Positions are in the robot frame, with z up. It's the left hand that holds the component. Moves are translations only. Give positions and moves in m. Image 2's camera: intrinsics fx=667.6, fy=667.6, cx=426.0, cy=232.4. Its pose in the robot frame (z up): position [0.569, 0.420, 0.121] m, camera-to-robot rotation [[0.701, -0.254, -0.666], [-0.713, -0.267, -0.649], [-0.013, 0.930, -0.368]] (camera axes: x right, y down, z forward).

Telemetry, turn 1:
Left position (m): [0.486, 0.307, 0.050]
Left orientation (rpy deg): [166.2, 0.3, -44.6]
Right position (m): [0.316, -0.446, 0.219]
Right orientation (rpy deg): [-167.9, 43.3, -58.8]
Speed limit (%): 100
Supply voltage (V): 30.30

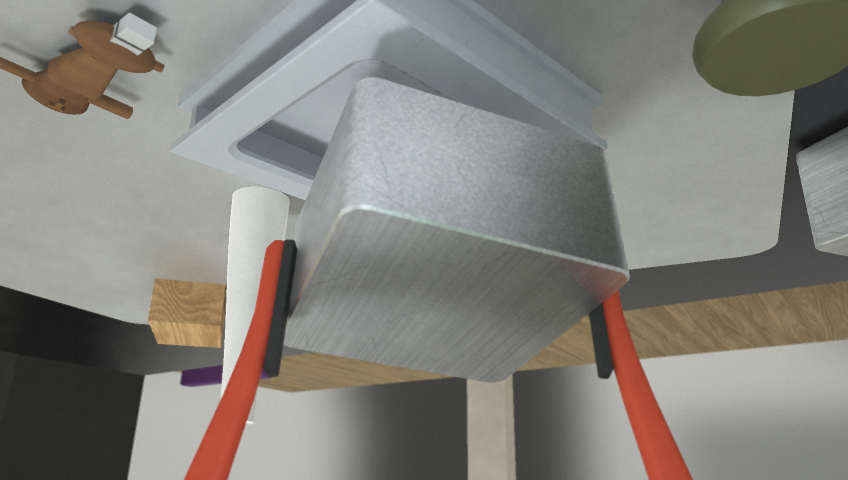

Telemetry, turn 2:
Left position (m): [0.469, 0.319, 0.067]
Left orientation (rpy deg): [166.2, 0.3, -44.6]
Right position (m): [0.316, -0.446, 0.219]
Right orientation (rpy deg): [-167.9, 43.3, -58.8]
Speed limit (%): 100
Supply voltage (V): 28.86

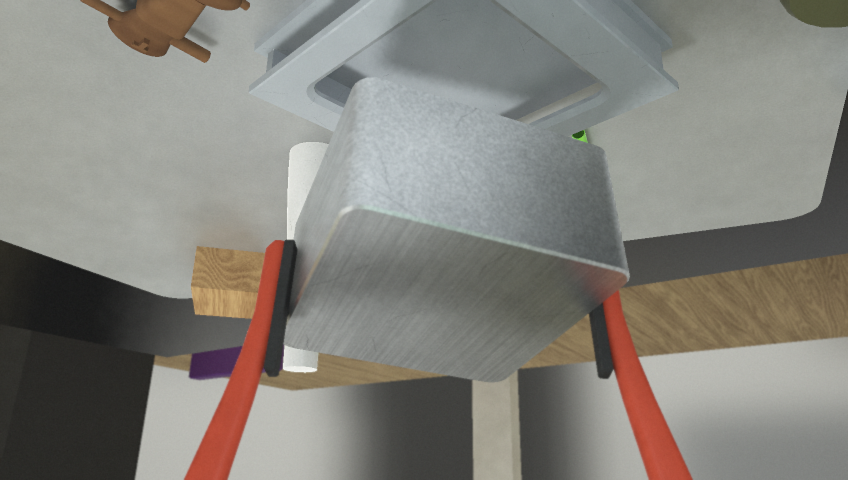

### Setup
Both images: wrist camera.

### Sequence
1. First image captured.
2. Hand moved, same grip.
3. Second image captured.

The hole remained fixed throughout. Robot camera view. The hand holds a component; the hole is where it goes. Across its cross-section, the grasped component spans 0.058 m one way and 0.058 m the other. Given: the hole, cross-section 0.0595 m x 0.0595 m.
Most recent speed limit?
100%

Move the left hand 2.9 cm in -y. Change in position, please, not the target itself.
[0.000, -0.029, 0.000]
